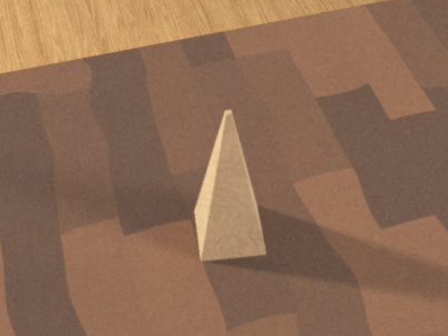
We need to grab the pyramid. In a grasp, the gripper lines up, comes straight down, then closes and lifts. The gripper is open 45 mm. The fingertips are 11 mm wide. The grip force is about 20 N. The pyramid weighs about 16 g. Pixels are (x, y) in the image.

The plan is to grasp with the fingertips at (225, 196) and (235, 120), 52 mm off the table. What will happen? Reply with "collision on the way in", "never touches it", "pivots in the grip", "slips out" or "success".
success
